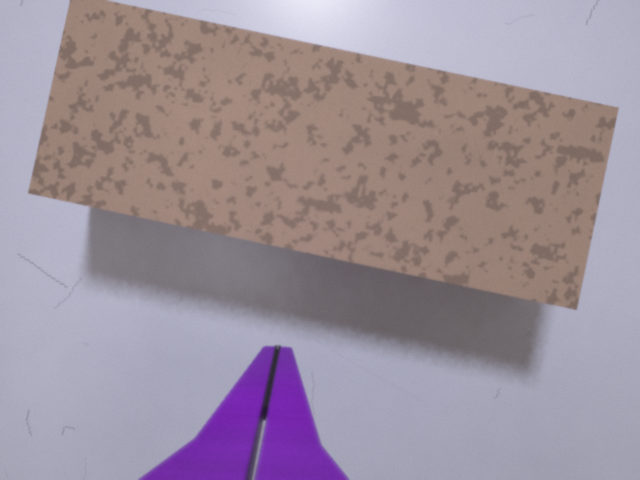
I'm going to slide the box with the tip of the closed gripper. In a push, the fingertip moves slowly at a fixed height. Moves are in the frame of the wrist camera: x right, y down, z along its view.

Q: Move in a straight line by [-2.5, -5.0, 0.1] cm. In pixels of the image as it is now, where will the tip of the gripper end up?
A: [182, 159]

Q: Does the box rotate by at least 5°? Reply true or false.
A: true
